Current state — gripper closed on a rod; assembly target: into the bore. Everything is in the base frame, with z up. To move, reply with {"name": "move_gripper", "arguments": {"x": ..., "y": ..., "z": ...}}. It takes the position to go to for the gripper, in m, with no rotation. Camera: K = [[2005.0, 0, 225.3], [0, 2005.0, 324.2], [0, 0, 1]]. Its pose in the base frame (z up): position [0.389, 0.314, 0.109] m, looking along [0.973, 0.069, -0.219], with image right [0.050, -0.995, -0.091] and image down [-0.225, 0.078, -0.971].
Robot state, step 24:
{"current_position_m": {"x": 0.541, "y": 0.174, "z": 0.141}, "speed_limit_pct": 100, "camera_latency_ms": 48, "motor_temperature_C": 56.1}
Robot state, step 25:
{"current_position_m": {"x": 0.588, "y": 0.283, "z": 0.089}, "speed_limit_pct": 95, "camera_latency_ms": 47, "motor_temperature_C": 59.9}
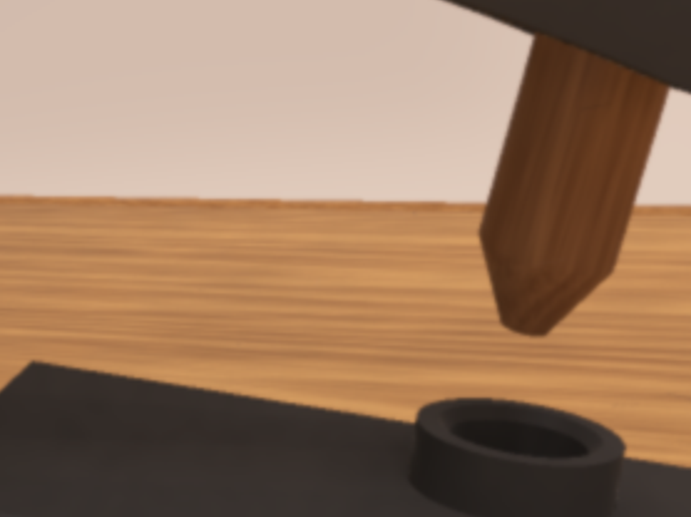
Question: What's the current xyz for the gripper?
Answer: {"x": 0.588, "y": 0.283, "z": 0.089}

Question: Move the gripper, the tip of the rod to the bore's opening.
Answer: {"name": "move_gripper", "arguments": {"x": 0.592, "y": 0.284, "z": 0.077}}
